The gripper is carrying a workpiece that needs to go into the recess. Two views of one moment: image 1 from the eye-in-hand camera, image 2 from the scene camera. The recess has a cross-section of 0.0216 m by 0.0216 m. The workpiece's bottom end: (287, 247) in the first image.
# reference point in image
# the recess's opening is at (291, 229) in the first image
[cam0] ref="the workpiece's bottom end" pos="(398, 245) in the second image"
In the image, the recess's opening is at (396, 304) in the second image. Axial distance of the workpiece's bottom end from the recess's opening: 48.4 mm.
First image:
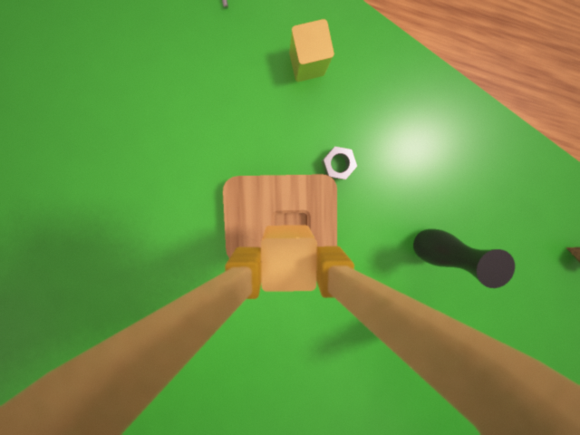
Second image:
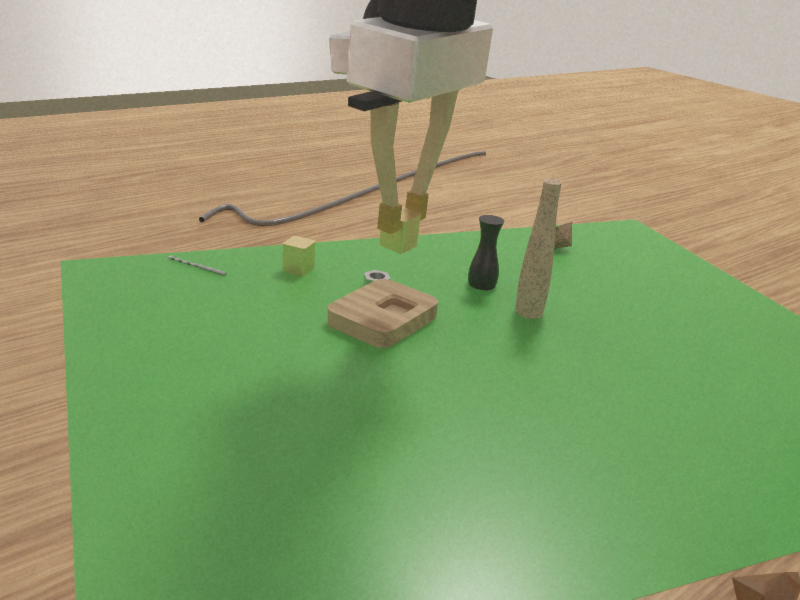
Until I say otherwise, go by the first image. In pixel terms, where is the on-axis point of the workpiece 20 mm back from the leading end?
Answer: (288, 261)
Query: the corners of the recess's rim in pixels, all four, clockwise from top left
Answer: (274, 213), (307, 212), (307, 245), (275, 246)
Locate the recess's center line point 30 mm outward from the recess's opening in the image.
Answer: (295, 238)
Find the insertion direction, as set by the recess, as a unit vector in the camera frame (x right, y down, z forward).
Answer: [-0.06, -0.12, 0.99]
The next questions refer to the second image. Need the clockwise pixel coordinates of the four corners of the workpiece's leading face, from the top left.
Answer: (377, 244), (395, 236), (418, 245), (400, 254)
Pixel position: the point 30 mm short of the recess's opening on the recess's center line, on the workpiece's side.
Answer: (400, 266)
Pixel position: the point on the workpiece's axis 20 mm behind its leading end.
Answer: (401, 219)
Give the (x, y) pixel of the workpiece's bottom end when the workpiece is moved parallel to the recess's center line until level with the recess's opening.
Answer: (392, 306)
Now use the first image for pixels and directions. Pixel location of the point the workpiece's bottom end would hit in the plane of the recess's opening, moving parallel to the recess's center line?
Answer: (283, 229)
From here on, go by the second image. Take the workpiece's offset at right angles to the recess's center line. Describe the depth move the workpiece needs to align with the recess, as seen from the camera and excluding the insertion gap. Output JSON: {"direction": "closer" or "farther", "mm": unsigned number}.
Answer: {"direction": "farther", "mm": 4}
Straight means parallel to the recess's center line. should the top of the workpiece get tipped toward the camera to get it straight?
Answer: no
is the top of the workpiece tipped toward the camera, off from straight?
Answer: yes
